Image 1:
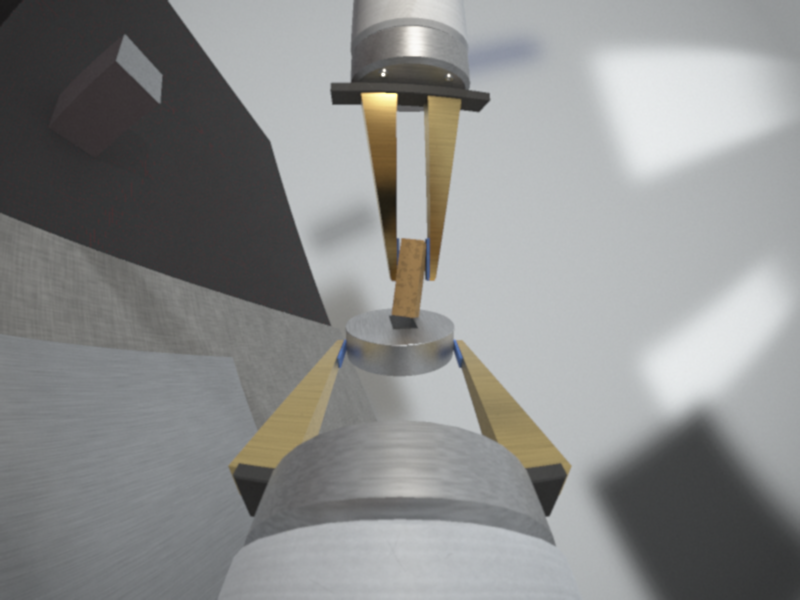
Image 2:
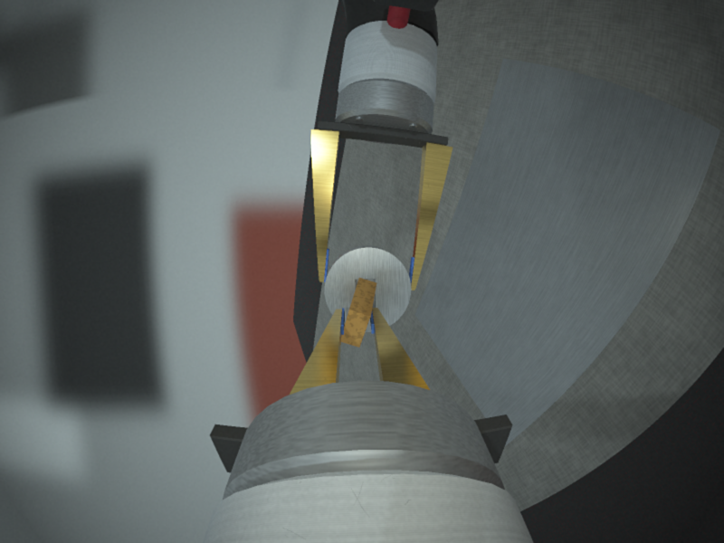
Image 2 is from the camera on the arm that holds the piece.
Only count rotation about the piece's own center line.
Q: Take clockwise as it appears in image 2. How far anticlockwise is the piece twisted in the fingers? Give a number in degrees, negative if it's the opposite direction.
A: -17
